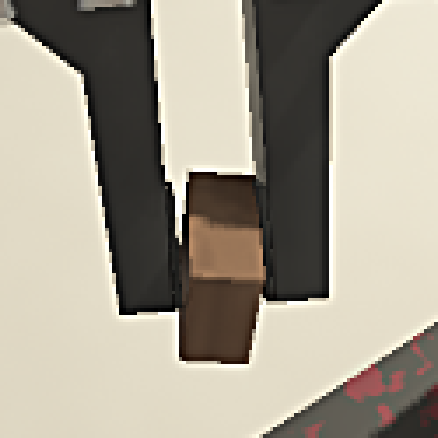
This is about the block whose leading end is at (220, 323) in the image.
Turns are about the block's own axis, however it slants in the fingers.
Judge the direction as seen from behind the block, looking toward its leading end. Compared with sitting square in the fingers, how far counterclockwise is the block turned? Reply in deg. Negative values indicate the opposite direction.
7

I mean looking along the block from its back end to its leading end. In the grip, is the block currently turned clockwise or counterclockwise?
Counterclockwise

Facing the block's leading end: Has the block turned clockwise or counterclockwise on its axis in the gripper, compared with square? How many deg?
7 degrees clockwise
